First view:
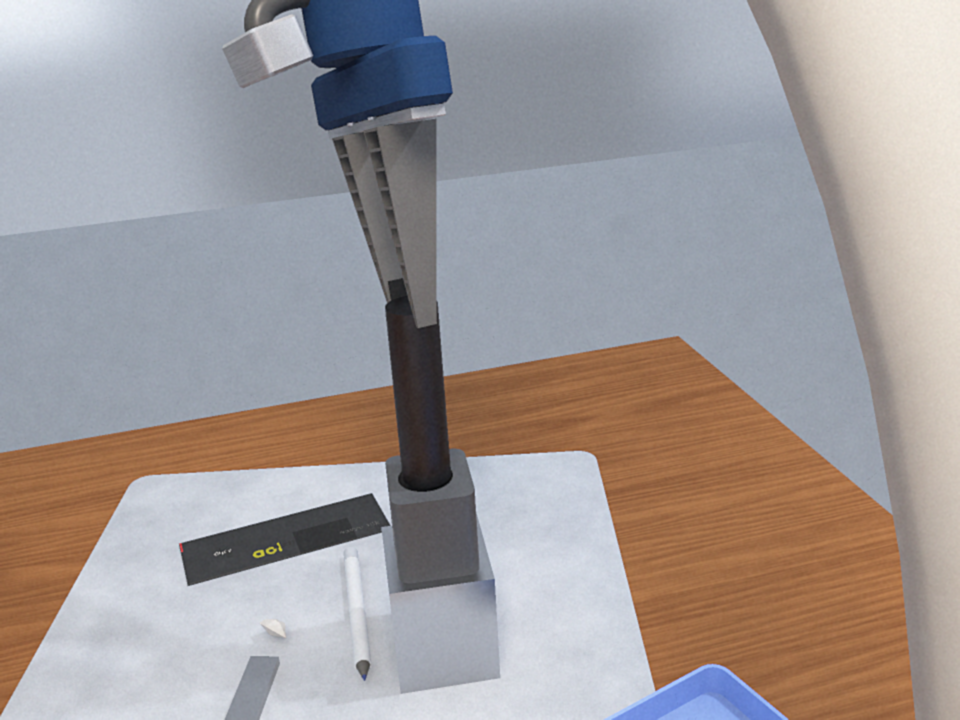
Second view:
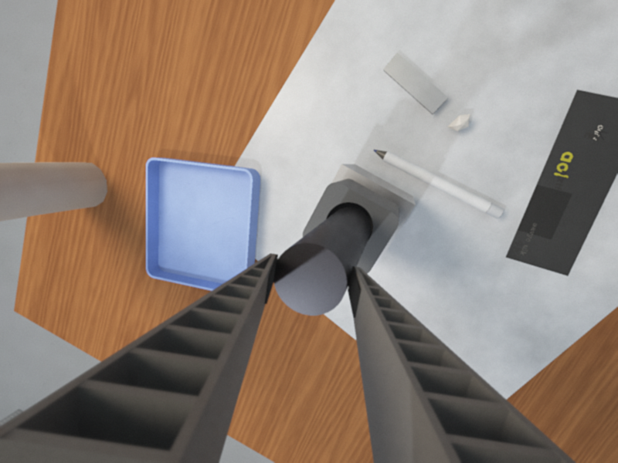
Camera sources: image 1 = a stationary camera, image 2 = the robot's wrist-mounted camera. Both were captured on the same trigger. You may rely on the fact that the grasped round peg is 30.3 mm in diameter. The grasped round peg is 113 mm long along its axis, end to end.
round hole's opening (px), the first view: [425, 476]
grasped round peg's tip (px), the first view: [426, 474]
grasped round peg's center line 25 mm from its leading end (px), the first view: [423, 439]
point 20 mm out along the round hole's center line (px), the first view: [422, 448]
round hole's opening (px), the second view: [348, 226]
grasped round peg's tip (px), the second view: [349, 228]
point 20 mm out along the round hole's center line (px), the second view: [344, 231]
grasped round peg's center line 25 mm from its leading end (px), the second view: [343, 235]
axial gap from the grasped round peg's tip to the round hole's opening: 0.3 mm
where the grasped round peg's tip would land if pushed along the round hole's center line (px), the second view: [349, 228]
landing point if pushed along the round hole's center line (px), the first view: [426, 475]
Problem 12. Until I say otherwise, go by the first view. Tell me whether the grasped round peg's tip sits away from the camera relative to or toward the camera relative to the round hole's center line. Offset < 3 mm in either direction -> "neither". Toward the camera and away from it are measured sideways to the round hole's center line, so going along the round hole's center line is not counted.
neither
